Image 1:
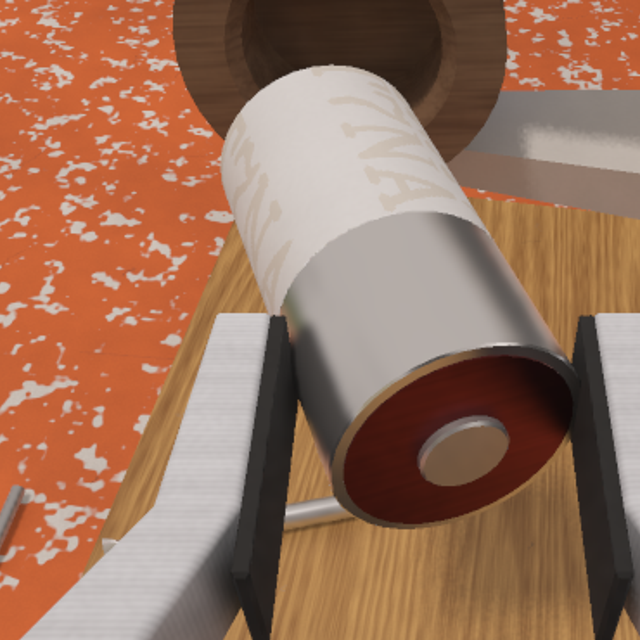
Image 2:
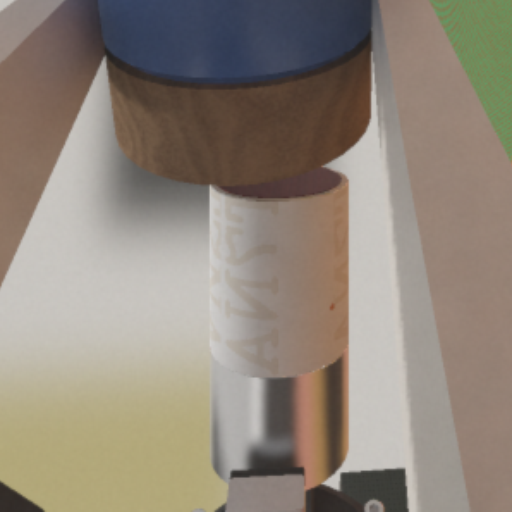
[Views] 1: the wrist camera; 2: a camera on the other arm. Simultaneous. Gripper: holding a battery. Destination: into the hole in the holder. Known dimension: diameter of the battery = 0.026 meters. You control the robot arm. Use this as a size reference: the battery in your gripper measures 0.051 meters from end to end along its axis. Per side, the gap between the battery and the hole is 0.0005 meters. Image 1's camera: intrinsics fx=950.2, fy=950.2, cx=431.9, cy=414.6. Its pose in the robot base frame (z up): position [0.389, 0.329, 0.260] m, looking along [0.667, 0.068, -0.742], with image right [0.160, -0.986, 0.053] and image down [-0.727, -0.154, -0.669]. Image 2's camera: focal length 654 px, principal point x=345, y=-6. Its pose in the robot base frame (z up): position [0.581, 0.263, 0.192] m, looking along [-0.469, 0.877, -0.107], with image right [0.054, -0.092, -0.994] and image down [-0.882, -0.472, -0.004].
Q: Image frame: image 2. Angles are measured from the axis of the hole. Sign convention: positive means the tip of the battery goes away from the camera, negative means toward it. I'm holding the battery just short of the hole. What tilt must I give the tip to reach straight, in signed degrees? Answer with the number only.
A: -19.6

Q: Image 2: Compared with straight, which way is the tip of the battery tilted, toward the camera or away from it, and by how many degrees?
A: Away from the camera, 19.6°

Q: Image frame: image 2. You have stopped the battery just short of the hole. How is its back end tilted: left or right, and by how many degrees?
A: Left, 2.8°

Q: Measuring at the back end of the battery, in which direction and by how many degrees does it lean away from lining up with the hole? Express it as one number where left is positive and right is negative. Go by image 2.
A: +2.8°

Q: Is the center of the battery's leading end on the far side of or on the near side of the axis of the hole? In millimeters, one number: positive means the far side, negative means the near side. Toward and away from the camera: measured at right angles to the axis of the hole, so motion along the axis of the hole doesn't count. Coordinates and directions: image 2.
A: 1.4

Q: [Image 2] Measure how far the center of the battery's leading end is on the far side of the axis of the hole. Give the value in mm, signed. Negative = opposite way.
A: 1.4
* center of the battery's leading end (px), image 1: x=321, y=159
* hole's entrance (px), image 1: x=341, y=56
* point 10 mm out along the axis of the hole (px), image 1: x=336, y=98
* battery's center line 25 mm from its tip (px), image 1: x=381, y=282
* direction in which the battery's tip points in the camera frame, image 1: [-0.34, -0.71, 0.61]
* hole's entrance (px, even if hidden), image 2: x=246, y=111
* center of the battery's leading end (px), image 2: x=280, y=179
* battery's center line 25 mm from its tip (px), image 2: x=280, y=312
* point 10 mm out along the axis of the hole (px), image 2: x=249, y=159
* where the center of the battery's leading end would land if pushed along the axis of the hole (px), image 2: x=277, y=105
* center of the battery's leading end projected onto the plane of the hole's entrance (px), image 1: x=330, y=92

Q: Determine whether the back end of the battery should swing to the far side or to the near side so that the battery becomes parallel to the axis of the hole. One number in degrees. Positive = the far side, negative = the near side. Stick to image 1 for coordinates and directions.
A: 4.8

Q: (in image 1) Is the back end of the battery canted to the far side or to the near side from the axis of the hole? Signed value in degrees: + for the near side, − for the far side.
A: 4.8
